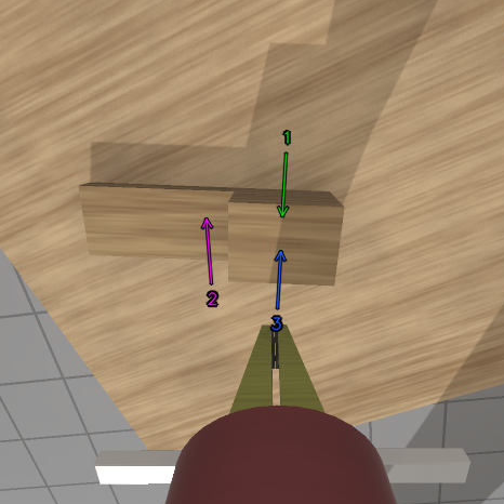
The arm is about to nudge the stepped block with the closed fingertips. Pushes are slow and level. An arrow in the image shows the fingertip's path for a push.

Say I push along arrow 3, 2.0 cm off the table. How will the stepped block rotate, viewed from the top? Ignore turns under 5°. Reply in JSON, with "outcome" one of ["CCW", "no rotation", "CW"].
{"outcome": "CCW"}
